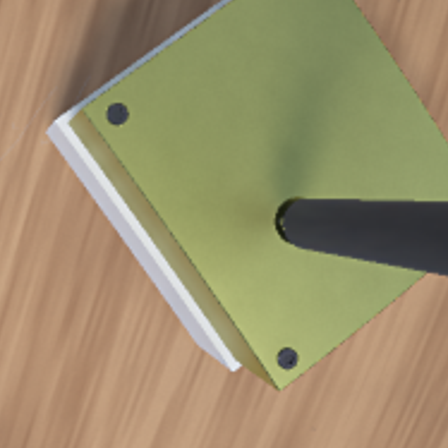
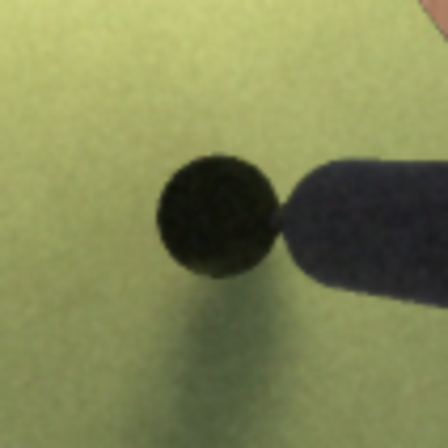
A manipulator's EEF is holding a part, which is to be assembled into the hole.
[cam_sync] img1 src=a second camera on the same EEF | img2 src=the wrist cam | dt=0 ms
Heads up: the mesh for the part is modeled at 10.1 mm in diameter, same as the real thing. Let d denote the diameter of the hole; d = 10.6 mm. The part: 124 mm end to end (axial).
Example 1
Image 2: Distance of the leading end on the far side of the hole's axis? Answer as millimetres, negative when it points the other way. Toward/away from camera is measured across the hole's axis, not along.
4.3
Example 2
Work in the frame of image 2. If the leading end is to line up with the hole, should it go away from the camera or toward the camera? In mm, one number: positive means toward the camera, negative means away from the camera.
4.3
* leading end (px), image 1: (280, 221)
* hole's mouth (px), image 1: (297, 221)
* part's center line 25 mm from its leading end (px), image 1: (319, 225)
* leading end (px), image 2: (274, 217)
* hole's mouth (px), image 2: (218, 216)
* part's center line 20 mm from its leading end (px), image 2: (359, 225)
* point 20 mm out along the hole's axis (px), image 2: (296, 224)
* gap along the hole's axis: 1.4 mm
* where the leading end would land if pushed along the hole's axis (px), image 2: (269, 216)
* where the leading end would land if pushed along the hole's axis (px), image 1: (278, 220)
